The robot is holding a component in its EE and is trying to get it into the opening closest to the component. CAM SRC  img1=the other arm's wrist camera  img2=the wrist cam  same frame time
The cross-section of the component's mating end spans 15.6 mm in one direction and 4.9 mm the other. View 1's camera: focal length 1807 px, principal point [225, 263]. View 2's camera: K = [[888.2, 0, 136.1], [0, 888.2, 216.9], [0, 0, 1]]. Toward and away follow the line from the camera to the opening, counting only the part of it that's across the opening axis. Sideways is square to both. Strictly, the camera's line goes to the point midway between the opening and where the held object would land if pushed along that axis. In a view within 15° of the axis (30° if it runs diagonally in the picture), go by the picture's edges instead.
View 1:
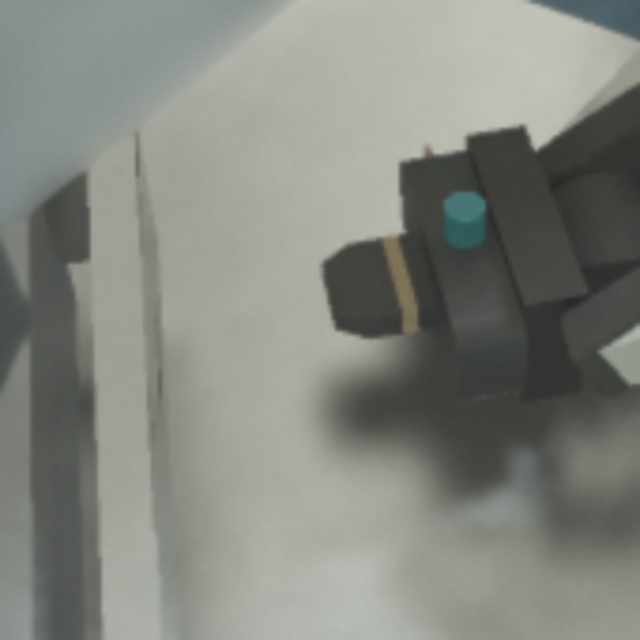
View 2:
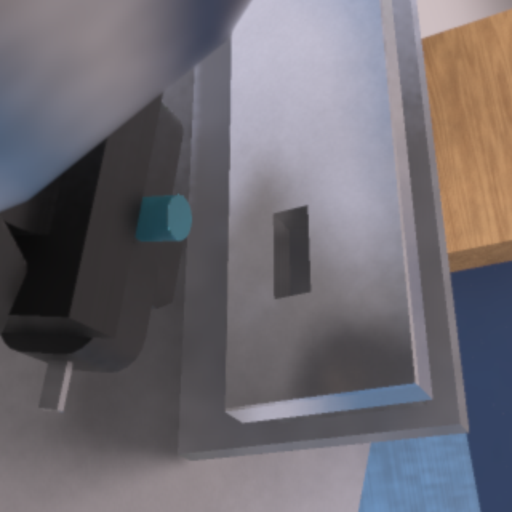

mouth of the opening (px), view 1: [158, 360]
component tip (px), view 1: [327, 296]
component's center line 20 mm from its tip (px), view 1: [456, 273]
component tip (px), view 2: [169, 269]
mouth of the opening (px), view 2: [291, 251]
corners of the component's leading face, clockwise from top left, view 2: [166, 237], [184, 237], [172, 302], [154, 302]
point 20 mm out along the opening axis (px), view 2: [239, 200]
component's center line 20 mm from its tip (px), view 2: [95, 224]
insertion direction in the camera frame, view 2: [0.55, 0.45, 0.70]
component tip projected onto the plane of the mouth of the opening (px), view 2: [244, 328]
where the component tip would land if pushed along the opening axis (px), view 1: [160, 310]

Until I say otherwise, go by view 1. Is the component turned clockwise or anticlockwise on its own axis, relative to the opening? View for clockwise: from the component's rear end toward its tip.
clockwise

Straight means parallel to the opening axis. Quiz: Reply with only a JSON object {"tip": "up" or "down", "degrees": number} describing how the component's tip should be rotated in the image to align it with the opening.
{"tip": "up", "degrees": 5}

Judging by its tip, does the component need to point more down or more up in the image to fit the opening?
up

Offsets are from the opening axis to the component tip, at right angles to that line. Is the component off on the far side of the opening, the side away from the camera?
Yes

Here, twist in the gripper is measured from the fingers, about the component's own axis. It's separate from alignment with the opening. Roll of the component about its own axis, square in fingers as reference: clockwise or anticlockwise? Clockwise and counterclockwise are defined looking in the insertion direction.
anticlockwise

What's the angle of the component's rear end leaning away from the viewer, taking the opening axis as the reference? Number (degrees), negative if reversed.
3
